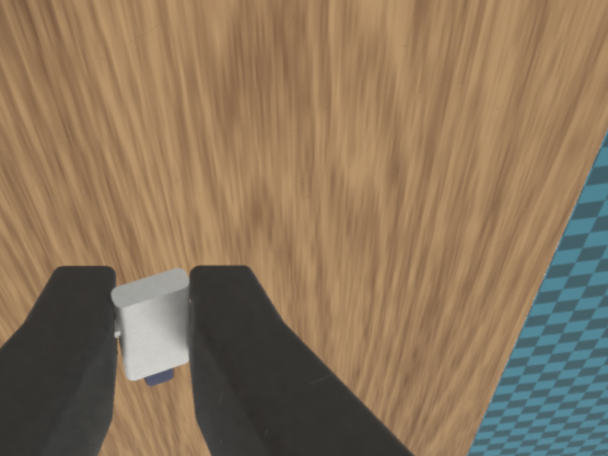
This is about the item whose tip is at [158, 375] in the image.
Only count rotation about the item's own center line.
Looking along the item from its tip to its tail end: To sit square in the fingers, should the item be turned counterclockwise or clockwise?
counterclockwise
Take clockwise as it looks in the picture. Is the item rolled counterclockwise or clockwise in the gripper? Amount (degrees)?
counterclockwise, 19°
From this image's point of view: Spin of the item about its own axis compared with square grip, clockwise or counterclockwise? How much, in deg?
counterclockwise, 19°
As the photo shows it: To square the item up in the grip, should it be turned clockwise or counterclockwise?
clockwise
